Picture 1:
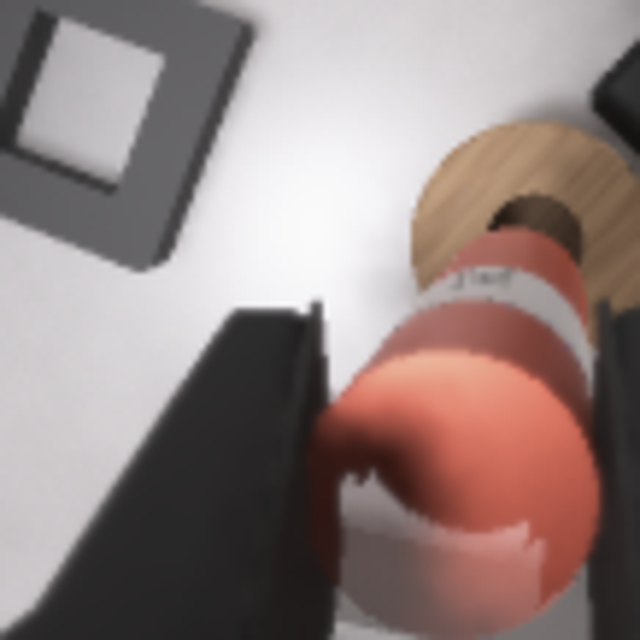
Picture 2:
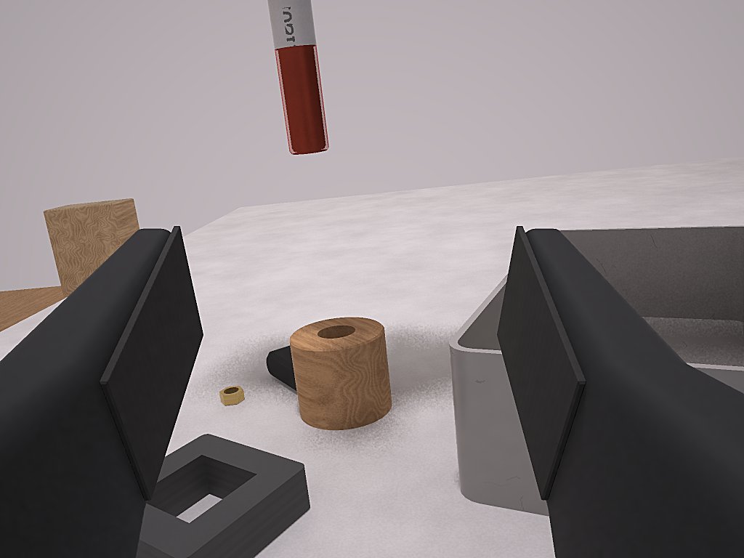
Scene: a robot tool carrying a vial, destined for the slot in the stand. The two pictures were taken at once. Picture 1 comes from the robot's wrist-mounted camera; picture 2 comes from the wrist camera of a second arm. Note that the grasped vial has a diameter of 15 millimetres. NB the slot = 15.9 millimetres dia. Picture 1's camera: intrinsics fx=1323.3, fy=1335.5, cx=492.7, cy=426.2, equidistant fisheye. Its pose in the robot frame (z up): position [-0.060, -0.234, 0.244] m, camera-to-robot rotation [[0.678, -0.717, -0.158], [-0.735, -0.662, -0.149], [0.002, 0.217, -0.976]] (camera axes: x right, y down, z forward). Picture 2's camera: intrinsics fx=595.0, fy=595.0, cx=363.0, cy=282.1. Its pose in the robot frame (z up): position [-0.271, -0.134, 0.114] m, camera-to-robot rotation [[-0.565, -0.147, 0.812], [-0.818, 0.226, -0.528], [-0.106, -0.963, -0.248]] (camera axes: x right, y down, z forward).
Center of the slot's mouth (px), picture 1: (534, 243)
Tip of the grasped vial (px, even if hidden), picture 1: (514, 299)
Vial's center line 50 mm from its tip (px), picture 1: (480, 401)
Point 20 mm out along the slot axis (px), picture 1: (539, 255)
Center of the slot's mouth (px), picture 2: (336, 331)
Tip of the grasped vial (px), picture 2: (309, 151)
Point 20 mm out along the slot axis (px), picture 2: (330, 285)
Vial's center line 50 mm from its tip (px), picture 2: (290, 7)
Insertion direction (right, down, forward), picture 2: [0.11, 0.96, 0.25]
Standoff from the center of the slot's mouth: 73 mm
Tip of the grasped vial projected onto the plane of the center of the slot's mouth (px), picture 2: (332, 335)
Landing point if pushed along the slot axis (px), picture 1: (506, 242)
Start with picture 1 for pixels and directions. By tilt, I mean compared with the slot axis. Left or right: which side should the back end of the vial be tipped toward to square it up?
Right
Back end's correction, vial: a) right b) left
a
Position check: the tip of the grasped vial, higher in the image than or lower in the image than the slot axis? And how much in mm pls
0 mm
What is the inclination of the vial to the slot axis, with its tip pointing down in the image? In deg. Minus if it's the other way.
-0.7
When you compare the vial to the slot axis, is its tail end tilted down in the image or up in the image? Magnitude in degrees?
Down, 0.7 degrees
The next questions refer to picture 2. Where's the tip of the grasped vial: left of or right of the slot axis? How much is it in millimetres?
Left, 2 mm
